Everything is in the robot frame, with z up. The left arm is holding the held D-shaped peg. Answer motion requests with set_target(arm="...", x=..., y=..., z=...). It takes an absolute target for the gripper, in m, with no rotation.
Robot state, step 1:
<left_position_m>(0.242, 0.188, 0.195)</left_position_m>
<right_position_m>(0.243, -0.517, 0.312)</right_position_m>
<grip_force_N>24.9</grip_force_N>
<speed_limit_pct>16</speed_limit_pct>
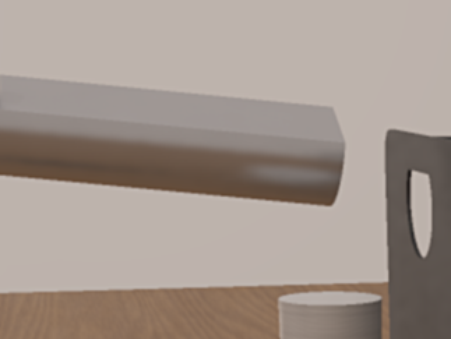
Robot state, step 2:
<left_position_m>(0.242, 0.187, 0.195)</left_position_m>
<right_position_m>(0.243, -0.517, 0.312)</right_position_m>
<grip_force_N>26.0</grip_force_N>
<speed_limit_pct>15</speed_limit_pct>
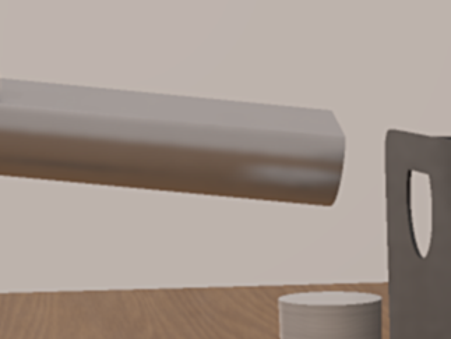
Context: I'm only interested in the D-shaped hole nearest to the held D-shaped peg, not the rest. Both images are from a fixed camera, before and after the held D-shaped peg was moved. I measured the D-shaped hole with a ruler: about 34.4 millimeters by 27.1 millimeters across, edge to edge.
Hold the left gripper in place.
set_target(arm="left", x=0.242, y=0.187, z=0.195)
